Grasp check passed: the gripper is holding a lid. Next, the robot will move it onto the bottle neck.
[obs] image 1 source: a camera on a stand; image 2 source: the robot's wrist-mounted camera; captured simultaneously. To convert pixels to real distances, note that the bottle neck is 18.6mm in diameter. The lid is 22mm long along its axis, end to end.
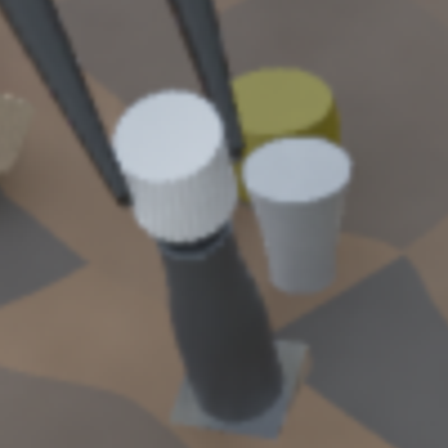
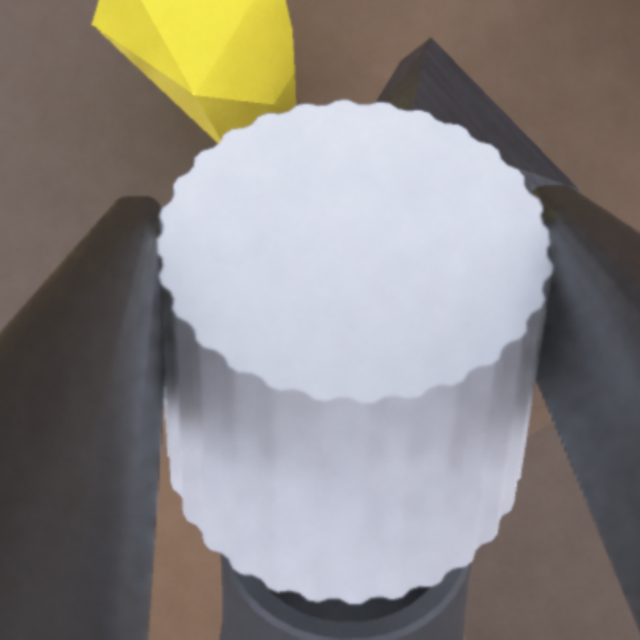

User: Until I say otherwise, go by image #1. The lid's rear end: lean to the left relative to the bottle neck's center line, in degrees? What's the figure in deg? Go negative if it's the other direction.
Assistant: 0

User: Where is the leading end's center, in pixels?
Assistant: [185, 197]

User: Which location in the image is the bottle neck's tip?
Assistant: [192, 226]

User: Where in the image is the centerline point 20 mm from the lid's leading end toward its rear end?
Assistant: [168, 141]

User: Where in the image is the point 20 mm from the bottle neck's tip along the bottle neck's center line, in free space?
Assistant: [176, 172]

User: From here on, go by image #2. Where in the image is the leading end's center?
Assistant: [344, 445]

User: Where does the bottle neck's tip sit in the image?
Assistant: [346, 528]

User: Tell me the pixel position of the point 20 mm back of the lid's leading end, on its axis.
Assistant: [353, 258]

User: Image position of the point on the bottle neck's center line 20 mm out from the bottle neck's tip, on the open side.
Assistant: [354, 360]

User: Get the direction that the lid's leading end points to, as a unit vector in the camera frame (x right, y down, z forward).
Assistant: [-0.02, 0.73, 0.68]

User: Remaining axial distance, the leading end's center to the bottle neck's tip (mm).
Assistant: 10.4 mm

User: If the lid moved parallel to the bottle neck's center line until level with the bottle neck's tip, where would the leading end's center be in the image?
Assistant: [341, 529]

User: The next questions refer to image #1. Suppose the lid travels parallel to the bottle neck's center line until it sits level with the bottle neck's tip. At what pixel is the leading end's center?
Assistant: [193, 225]
